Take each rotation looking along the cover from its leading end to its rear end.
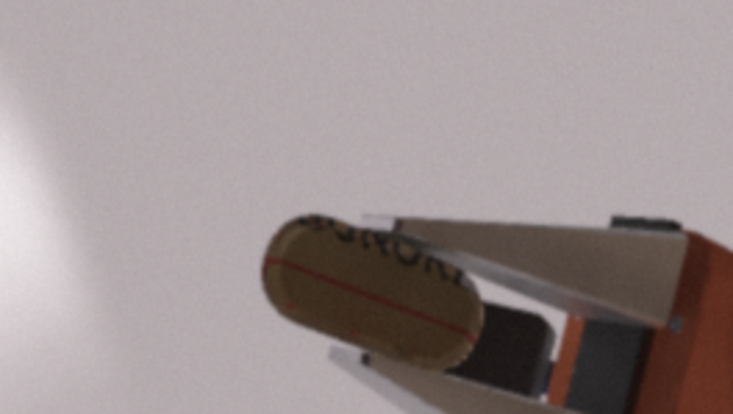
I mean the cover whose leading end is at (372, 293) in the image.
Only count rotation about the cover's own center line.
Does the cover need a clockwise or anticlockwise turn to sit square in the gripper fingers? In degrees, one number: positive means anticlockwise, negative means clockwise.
7

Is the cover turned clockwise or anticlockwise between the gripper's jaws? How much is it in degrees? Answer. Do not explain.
Clockwise, 7°
